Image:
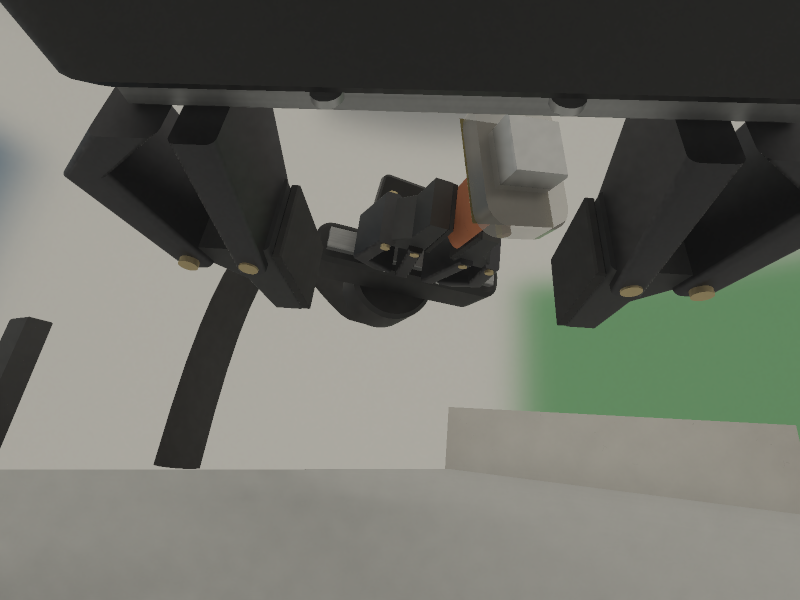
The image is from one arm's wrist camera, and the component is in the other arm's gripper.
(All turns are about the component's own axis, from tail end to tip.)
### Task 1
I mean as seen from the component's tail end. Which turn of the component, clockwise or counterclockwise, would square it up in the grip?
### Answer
Counterclockwise

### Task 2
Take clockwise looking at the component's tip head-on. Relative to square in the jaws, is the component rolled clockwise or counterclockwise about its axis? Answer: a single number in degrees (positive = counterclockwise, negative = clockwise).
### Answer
12.5

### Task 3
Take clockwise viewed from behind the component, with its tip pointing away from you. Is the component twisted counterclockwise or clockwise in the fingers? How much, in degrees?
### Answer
Clockwise, 12.5°
